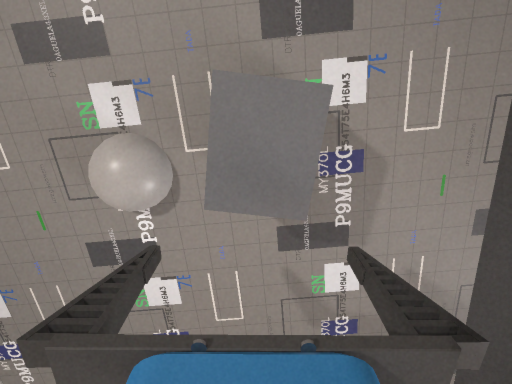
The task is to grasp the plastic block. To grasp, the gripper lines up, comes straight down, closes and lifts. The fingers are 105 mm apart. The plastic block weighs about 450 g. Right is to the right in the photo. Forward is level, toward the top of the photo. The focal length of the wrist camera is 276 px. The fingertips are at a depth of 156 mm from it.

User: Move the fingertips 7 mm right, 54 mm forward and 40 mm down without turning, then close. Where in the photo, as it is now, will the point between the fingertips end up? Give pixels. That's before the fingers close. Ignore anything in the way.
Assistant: (266, 143)

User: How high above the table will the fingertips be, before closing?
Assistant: 79 mm

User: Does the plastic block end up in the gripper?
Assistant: Yes
